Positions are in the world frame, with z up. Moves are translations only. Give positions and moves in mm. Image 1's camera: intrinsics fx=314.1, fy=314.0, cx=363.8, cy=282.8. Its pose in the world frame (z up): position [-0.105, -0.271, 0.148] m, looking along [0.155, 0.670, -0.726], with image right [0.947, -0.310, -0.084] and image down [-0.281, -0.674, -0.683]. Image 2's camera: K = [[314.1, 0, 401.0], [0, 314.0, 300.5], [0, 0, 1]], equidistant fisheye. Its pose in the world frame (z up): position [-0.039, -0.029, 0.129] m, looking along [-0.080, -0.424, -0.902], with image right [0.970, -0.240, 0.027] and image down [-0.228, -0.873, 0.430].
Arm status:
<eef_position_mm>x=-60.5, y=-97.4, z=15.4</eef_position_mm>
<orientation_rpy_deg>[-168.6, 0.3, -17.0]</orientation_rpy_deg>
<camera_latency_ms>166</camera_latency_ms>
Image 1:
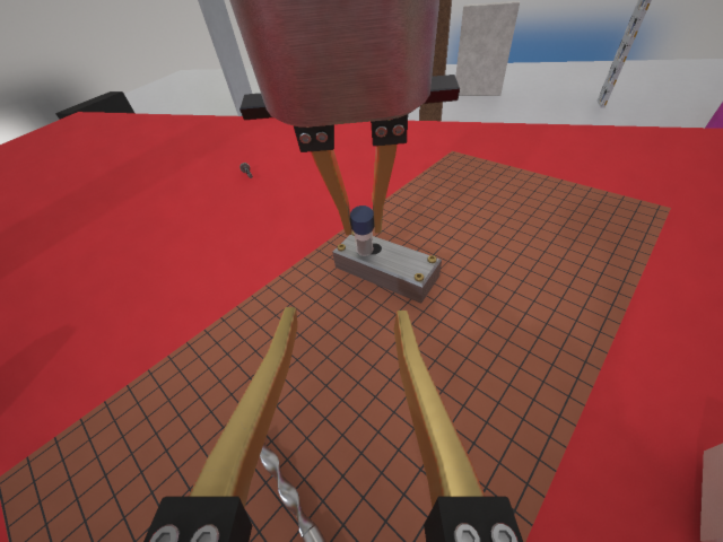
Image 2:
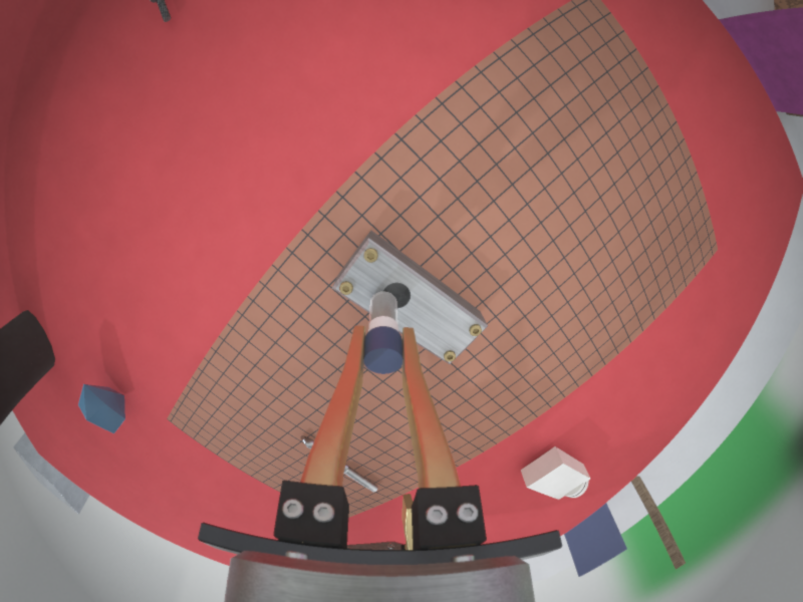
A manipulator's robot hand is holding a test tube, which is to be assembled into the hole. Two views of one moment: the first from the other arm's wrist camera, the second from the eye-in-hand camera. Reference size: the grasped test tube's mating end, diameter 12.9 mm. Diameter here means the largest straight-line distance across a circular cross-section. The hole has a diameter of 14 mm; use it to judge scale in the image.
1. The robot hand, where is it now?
x=-60.5, y=-97.4, z=15.4

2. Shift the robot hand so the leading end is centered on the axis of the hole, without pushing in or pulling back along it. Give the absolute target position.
x=-53.8, y=-96.9, z=15.4

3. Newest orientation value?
[-168.6, 0.3, -17.0]
